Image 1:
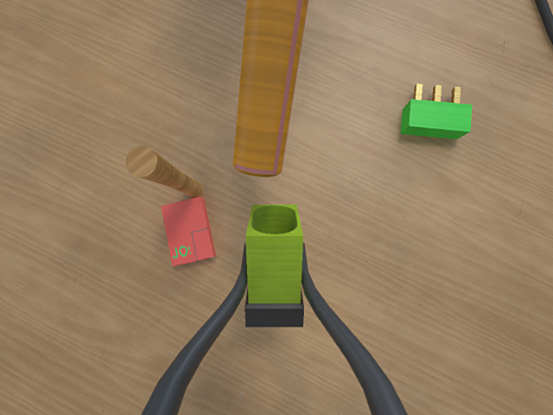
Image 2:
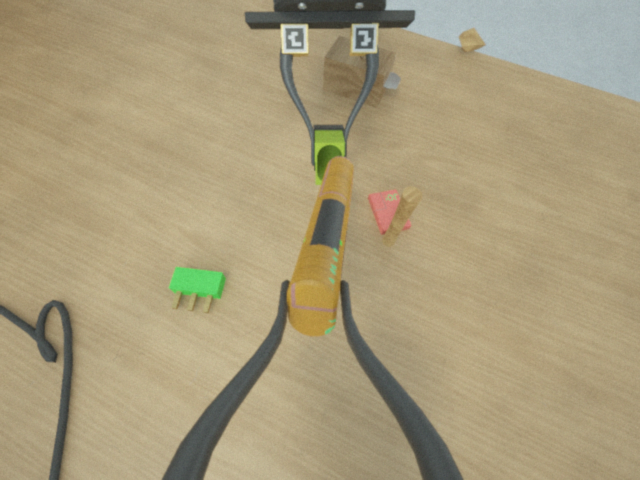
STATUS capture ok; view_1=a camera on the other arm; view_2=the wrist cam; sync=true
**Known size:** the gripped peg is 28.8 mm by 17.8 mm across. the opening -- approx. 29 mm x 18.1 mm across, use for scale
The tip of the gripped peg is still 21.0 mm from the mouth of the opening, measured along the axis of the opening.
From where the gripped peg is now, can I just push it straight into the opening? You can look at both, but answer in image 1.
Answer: Not yet. Swing the gripped peg's back end 8° left, pivoting on its leading end. Shift the gripped peg 6.2 mm right. Then push it straight in.
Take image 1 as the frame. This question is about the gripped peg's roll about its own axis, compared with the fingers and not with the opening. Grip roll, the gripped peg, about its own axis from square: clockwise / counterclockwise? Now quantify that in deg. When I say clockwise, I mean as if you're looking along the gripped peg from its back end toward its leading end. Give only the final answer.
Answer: 0°
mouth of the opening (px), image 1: (274, 218)
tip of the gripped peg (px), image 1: (258, 167)
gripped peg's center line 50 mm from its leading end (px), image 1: (277, 9)
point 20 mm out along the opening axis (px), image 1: (274, 169)
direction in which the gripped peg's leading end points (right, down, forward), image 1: [-0.14, 0.91, 0.38]
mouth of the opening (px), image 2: (329, 164)
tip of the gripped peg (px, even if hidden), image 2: (339, 176)
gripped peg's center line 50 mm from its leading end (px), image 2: (332, 213)
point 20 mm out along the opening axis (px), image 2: (330, 176)
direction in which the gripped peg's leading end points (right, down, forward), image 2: [0.14, -0.57, 0.81]
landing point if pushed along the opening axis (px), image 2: (338, 164)
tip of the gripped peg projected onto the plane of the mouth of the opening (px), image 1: (259, 217)
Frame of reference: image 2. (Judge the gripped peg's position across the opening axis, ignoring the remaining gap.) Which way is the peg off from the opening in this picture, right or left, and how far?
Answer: Right, 6.1 mm
